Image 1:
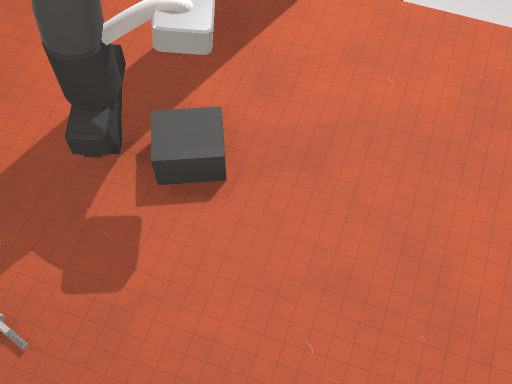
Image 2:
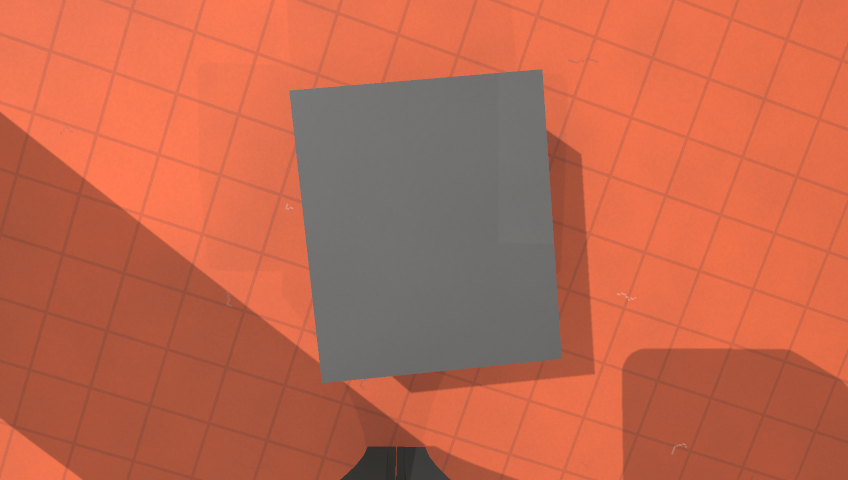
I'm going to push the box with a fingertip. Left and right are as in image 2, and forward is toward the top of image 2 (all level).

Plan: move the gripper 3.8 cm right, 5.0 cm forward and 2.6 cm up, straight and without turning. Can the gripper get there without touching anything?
No

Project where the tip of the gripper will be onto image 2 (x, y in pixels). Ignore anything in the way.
(552, 314)

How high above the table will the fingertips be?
3.1 cm

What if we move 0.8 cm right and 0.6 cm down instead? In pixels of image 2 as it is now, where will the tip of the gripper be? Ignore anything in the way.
(421, 455)
